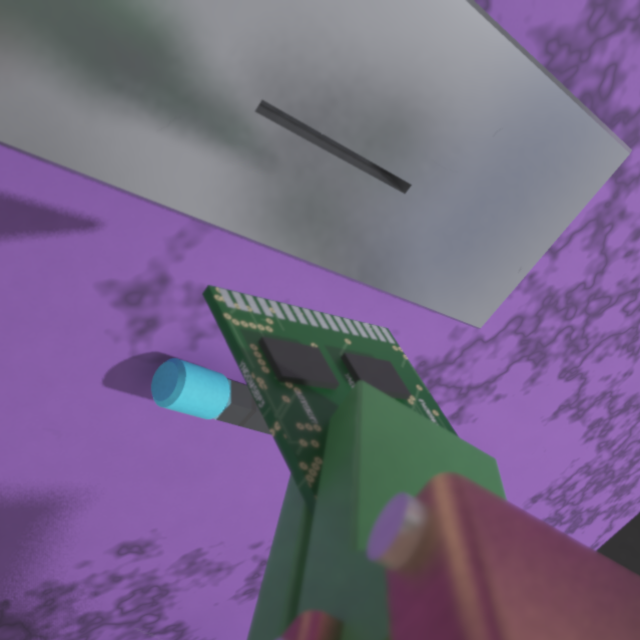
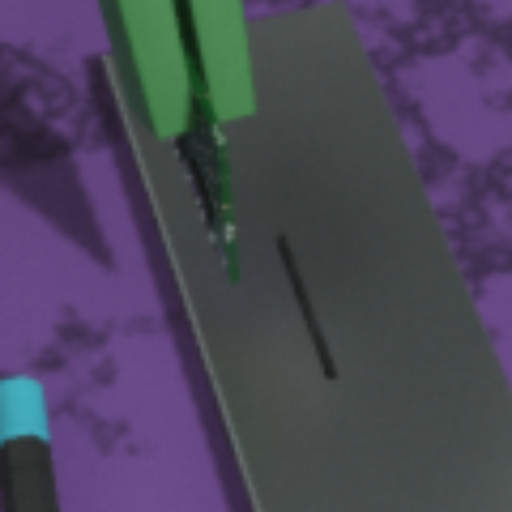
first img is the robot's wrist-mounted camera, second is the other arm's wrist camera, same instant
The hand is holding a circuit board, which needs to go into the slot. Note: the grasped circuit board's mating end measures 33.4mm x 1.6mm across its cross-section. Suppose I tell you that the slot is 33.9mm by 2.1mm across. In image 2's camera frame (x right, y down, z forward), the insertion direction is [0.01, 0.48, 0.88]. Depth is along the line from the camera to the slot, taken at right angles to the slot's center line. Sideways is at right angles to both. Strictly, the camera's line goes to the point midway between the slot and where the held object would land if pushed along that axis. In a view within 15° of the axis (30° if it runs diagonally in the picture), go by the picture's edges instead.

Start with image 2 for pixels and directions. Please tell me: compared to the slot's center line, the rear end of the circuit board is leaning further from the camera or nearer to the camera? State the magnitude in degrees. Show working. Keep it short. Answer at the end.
Leading end at (203, 207)
30 mm back along its center line: (191, 103)
If it were straight, that would be at (198, 96)
The difference has a component of 7.4 px nearer to the camera
At about 4.89 px/mm, that's 7.4 / 4.89 = 1.5 mm
Its rear end leans asin(1.5 / 30) = 3° that way, so its leading end points further from the camera
Answer: 3 degrees nearer

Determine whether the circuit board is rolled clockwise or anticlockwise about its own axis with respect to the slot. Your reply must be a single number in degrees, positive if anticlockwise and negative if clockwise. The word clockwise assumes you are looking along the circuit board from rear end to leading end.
3

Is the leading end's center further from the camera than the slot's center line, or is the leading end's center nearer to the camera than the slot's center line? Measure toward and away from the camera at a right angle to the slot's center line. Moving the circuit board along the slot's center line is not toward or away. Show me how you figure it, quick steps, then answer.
Image 2: leading end at (203, 207), slot at (305, 304)
Image 1: leading end at (305, 311), slot at (341, 151)
Let g be the gap along the axis, d the offset away from image 2's camera, and s the offset to the right in image 2
s ≈ -18.5 mm
In image 2 it looks 16.3 mm out along the axis: 0.54 g + 0.84 d + 0.04 s = 16.3
In image 1 it looks 13.5 mm out along the axis: 0.63 g - 0.77 d - 0.02 s = 13.5
Solving: g = 25.6 mm, d = 3.9 mm
Answer: Further

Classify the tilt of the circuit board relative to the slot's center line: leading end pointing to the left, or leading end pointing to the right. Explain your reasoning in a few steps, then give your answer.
Leading end at (203, 207)
30 mm back along its center line: (191, 103)
If it were straight, that would be at (198, 96)
The difference has a component of 6.4 px to the left
At about 6.22 px/mm, that's 6.4 / 6.22 = 1.0 mm
Its rear end leans asin(1.0 / 30) = 2° that way, so its leading end points to the right
Answer: Right

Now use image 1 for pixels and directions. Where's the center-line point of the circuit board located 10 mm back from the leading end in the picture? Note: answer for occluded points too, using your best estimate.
(333, 360)

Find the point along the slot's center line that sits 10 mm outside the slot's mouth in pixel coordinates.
(367, 184)

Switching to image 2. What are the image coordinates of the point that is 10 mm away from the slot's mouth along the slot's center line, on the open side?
(306, 274)

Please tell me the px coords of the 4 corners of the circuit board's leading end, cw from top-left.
(169, 135), (177, 132), (239, 282), (230, 285)

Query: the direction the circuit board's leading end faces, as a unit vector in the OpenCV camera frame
[0.05, 0.43, 0.90]

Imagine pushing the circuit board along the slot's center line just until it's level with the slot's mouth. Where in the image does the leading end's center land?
(207, 288)

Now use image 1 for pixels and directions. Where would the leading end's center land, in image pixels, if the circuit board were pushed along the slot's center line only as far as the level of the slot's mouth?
(243, 212)
